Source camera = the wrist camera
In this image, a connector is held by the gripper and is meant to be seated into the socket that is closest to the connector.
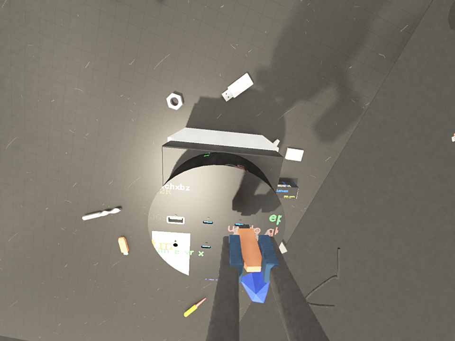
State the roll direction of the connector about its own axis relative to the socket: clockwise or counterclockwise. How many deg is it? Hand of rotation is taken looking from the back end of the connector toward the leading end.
Unclear from this view: probably between 1 degree counterclockwise and 29 degrees counterclockwise. I'd look again from closer, or from another side.

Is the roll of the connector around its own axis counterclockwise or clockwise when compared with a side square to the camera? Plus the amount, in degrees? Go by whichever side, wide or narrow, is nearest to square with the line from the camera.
Unclear from this view: somewhere between 33 degrees clockwise and 5 degrees clockwise. I'd look again from closer, or from another side.

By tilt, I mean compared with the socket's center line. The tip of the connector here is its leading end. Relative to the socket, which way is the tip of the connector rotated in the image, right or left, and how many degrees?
Left, 2 degrees

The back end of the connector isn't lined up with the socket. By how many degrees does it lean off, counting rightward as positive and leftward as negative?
+2°

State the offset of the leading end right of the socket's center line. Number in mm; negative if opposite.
3.3

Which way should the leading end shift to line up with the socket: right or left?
left

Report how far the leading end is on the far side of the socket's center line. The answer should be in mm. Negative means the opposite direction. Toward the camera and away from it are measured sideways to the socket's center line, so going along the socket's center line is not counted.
-5.9

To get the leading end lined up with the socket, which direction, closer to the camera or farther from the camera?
farther

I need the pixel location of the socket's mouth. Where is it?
(239, 224)

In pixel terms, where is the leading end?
(243, 225)

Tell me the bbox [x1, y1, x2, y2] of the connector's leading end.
[238, 224, 249, 227]

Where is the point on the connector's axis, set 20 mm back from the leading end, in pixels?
(248, 243)

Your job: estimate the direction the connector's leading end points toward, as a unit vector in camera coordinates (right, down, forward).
[-0.05, -0.32, 0.95]

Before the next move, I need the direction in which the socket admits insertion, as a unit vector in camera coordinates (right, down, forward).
[-0.02, -0.34, 0.94]

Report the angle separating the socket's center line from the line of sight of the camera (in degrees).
37

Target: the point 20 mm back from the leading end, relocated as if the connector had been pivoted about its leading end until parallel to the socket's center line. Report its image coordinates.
(247, 244)

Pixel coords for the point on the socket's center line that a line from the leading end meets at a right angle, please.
(240, 232)

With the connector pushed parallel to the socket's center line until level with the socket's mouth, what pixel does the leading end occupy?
(242, 218)

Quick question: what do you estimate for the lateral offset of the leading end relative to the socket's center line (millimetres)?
6.8
